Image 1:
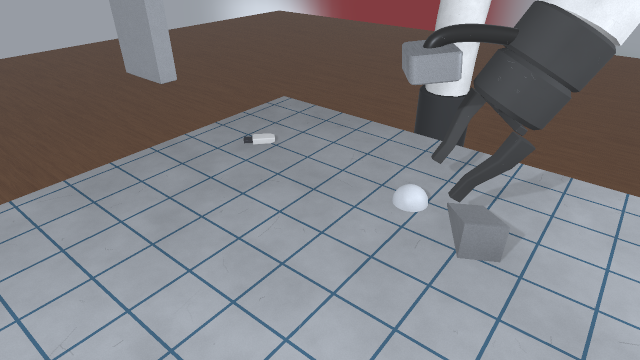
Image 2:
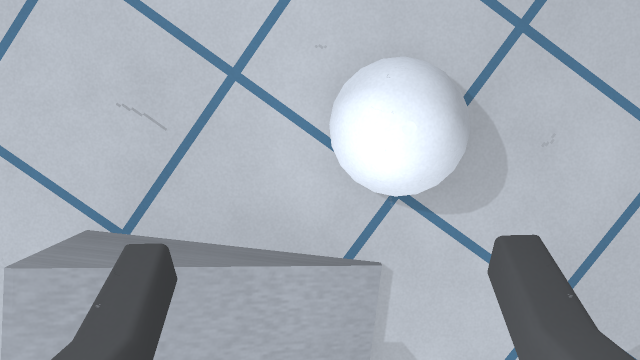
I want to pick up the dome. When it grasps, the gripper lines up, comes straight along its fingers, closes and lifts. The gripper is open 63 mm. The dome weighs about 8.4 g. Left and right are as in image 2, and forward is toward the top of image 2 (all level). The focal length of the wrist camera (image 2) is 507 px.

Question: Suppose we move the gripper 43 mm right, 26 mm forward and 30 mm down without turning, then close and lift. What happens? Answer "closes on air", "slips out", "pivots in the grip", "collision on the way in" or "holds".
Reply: collision on the way in

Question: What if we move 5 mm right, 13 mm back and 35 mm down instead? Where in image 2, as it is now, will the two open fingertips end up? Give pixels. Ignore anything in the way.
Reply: (231, 273) and (465, 268)

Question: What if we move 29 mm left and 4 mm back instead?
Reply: (29, 280) and (343, 273)
